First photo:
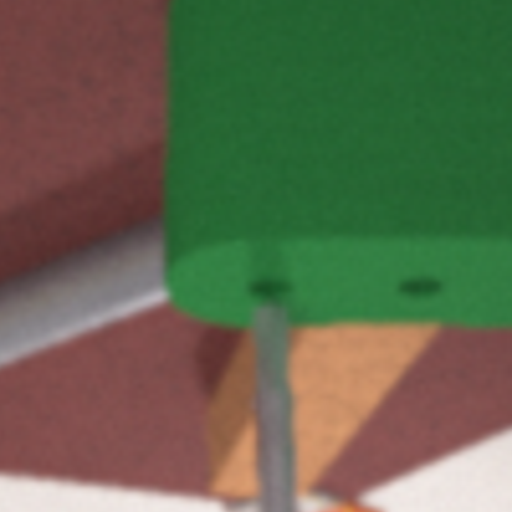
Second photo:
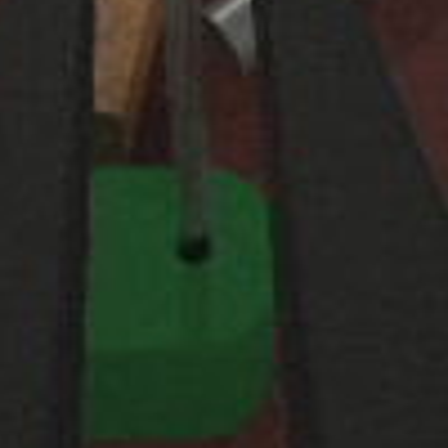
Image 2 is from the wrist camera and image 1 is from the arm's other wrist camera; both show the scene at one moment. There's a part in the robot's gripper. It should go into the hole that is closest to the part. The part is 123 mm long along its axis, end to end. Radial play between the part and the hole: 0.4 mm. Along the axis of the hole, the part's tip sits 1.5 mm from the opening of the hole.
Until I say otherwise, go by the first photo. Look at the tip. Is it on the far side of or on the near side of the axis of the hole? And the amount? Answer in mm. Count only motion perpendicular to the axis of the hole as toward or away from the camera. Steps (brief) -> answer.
The first photo: tip at (270, 310), hole at (270, 289)
The second photo: tip at (193, 224), hole at (193, 246)
Let g be the gap along the axis, d the offset away from the first photo's camera, and s the offset to the right in the first photo
s ≈ 0.0 mm
In the first photo it looks 2.3 mm out along the axis: 0.91 g + 0.42 d = 2.3
In the second photo it looks 2.6 mm out along the axis: 0.36 g + 0.93 d - 0.01 s = 2.6
Solving: g = 1.5 mm, d = 2.2 mm
Answer: 2.2 mm to the far side
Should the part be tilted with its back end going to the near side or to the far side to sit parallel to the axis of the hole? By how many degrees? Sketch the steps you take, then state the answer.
Tip at (270, 310)
20 mm back along its center line: (277, 487)
If it were straight, that would be at (273, 487)
The difference has a component of 0.1 px to the far side
At about 2.86 px/mm, that's 0.1 / 2.86 = 0.0 mm
Its back end leans asin(0.0 / 20) = 0° that way
Answer: 0 degrees
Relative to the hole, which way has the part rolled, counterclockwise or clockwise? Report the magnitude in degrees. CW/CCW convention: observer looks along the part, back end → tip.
Can't tell exactly from this view: probably between 14 degrees clockwise and 18 degrees counterclockwise. A closer look or another angle would help.
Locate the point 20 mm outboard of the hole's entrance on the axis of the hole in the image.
(273, 467)
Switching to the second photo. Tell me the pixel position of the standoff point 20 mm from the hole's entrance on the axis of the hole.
(193, 179)
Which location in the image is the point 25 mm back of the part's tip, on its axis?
(188, 137)
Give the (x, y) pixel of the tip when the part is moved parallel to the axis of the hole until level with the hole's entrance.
(193, 228)
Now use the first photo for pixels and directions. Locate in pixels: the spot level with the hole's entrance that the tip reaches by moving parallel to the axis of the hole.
(270, 297)
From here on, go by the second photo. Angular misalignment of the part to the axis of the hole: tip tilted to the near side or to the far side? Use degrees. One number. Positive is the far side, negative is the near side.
0
